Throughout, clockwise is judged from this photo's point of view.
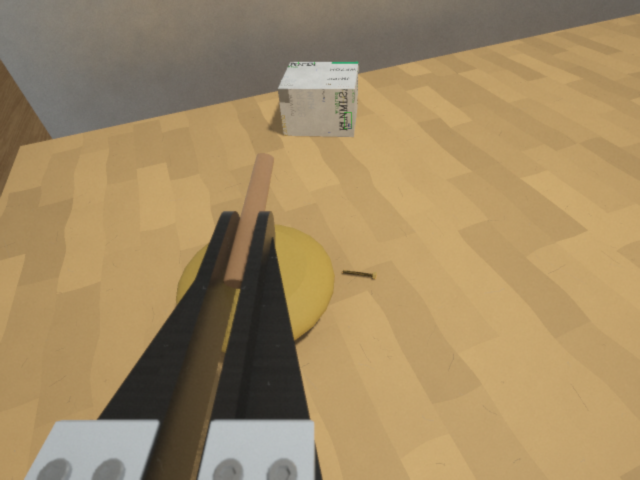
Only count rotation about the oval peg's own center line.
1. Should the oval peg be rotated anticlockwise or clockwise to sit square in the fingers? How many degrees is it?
anticlockwise, 14 degrees
